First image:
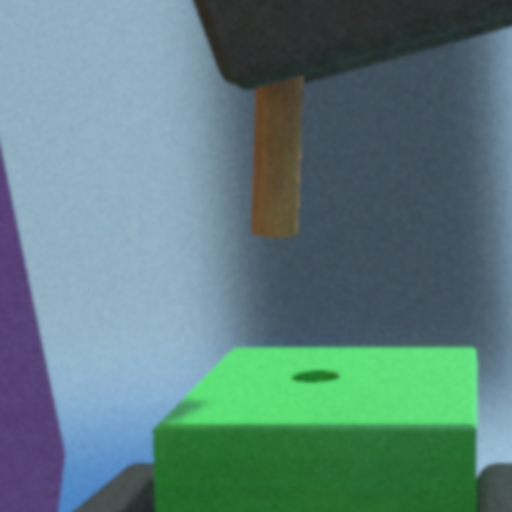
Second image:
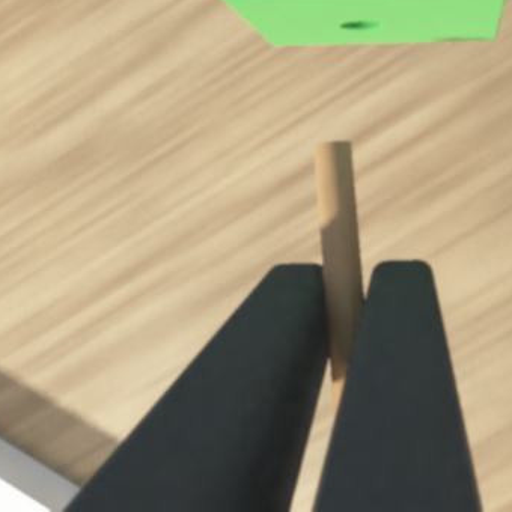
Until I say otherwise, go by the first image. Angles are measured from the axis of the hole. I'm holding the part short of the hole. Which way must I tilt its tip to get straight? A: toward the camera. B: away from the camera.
A
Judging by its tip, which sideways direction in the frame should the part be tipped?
Right
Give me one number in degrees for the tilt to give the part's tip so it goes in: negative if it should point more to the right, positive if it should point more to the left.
-3°
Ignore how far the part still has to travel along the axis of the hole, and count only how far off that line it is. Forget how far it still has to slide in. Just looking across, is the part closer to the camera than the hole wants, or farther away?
farther away
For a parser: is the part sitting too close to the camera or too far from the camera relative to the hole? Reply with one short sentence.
It is too far from the camera.
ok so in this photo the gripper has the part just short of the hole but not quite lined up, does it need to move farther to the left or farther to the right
farther to the right
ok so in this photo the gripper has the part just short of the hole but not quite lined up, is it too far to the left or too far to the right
too far to the left
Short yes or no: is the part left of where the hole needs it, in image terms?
Yes
